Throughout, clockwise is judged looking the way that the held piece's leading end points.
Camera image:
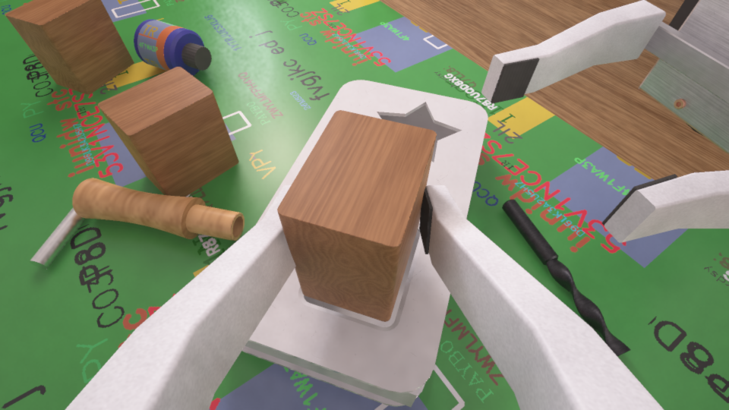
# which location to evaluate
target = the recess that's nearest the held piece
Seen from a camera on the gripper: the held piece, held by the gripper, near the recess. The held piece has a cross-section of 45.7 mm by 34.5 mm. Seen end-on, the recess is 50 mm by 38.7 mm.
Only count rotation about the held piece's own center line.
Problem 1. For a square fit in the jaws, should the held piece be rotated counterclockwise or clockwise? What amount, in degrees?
19 deg counterclockwise
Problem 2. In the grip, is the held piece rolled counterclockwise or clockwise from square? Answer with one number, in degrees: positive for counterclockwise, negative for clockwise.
-19
